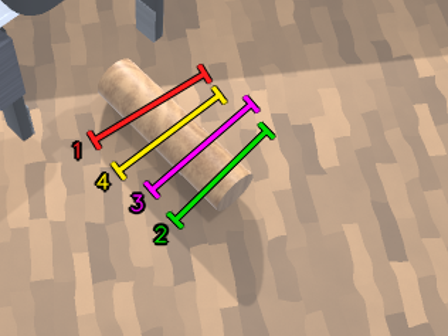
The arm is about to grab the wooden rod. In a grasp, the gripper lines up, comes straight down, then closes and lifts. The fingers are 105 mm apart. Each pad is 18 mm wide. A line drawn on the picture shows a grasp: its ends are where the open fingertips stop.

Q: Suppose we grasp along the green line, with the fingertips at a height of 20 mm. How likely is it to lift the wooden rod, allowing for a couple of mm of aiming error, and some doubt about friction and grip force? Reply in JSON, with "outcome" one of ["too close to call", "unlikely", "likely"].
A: {"outcome": "likely"}
